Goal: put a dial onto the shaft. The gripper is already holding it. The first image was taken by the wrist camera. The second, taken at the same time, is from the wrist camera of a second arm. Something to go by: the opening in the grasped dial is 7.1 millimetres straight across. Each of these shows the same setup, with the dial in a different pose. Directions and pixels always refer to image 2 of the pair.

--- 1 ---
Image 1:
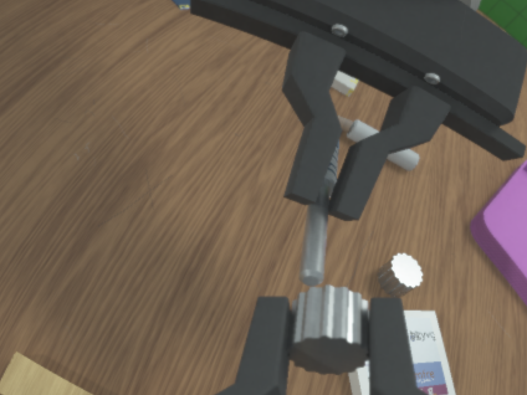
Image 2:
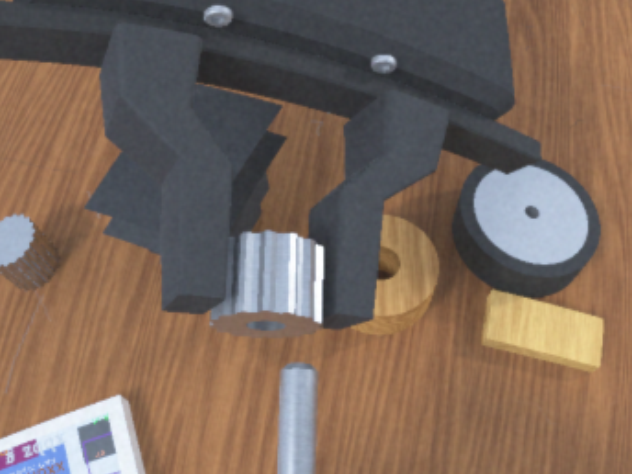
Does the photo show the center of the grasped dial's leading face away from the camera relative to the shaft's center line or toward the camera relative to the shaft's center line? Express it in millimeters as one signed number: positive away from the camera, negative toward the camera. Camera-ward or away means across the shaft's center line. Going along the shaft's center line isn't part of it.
+0.5

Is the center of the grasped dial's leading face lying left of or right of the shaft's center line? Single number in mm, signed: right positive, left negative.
-6.2

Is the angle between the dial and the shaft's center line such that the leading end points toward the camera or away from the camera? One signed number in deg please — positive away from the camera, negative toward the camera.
-2
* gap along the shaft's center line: 7.0 mm

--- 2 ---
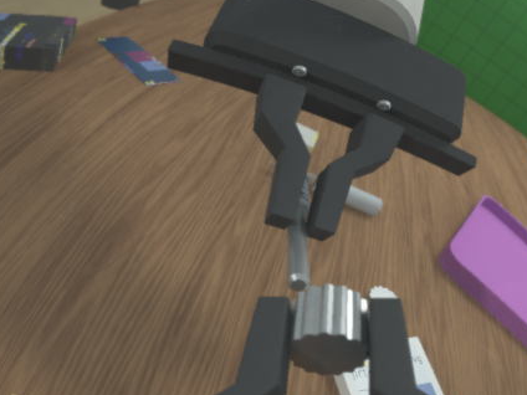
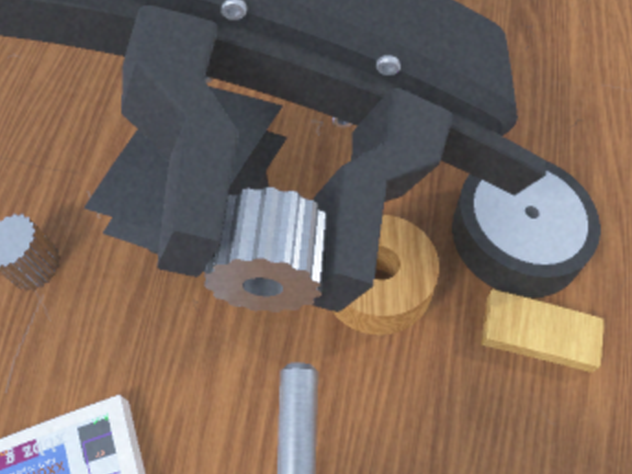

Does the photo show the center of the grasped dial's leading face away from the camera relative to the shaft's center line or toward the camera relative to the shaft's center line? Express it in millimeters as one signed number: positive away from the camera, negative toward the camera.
-4.3

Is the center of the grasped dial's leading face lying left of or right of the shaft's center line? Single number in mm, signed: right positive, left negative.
-6.9

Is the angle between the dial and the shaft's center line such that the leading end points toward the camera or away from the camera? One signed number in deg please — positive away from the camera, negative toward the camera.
-12
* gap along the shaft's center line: 12.9 mm
